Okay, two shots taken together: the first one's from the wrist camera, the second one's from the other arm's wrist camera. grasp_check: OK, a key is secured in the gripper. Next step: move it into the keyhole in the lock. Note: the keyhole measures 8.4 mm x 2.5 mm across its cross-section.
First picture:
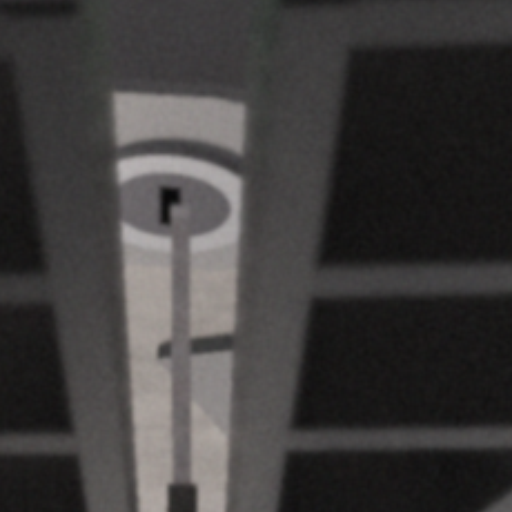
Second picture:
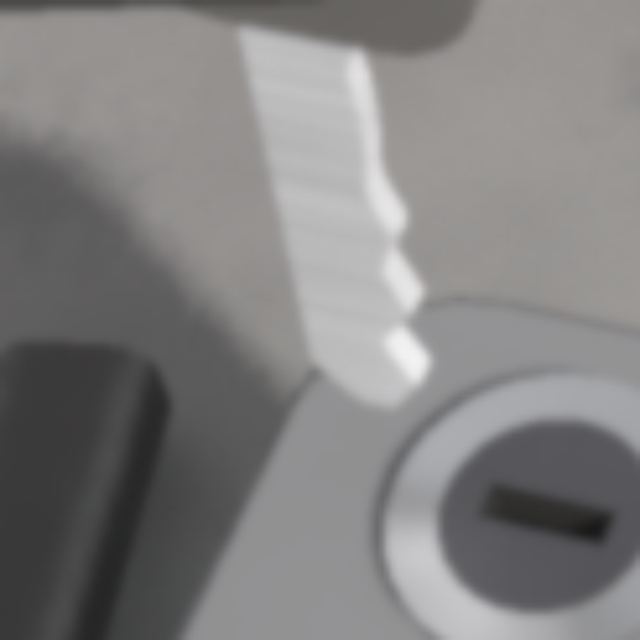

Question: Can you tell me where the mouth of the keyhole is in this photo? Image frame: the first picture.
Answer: [170, 206]
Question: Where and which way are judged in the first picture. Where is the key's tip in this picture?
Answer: [180, 212]
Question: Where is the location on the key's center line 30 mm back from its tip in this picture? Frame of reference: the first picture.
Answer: [181, 472]
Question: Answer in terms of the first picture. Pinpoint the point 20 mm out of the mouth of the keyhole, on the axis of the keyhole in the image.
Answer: [151, 365]
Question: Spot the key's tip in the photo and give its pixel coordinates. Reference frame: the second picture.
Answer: [383, 392]
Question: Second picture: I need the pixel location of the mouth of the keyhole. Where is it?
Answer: [547, 514]
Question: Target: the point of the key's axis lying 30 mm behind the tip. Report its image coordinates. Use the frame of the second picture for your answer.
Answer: [316, 63]
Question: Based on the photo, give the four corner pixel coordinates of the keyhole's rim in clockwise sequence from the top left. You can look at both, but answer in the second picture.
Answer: [491, 482], [617, 511], [603, 546], [476, 516]
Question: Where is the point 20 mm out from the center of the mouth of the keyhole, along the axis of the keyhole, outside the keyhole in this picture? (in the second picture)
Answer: [502, 339]
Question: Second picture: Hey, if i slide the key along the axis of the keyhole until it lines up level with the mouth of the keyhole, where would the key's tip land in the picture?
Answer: [401, 452]
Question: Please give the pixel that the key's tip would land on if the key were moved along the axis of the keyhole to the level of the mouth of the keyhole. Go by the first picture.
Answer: [186, 155]
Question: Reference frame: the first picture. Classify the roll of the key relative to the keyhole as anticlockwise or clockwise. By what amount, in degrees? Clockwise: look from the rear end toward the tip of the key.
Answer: 0°
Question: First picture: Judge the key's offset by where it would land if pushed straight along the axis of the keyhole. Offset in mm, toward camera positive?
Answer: 10.7 mm
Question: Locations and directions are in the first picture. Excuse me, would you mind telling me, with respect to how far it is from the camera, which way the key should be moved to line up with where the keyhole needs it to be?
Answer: Farther from the camera
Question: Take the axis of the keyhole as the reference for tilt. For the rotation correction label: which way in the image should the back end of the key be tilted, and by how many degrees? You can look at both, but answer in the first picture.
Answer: Left, 6°
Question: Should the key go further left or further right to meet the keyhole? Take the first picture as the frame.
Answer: left
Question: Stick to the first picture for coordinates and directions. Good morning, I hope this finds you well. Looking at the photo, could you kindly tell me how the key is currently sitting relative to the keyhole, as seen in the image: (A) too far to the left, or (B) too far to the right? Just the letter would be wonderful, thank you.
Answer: B
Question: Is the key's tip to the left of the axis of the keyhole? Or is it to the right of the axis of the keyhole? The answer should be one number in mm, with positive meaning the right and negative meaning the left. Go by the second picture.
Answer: -7.6
